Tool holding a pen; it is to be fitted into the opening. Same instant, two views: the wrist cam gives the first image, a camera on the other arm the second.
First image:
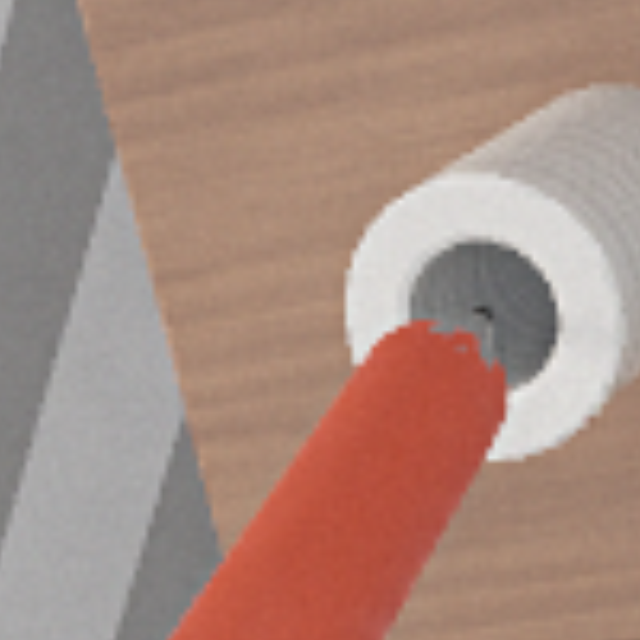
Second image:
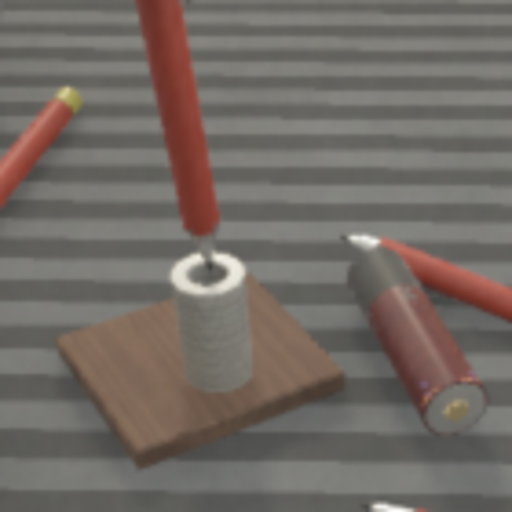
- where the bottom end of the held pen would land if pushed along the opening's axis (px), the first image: [488, 308]
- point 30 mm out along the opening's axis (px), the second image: [194, 168]
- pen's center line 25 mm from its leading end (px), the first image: [397, 450]
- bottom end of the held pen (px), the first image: [483, 312]
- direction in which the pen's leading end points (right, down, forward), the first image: [0.22, -0.38, 0.90]
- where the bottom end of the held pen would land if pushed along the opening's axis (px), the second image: [211, 273]
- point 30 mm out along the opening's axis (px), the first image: [315, 447]
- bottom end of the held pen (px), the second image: [210, 270]
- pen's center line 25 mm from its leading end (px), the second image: [195, 191]
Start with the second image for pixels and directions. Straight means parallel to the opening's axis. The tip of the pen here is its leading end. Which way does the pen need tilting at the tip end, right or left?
Left
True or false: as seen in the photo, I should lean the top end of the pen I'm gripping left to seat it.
False
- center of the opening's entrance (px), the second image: [207, 273]
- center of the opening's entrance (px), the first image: [480, 320]
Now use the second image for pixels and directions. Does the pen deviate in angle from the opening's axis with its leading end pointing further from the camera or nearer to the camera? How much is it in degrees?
7° further
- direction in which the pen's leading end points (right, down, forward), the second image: [0.04, 0.62, 0.79]
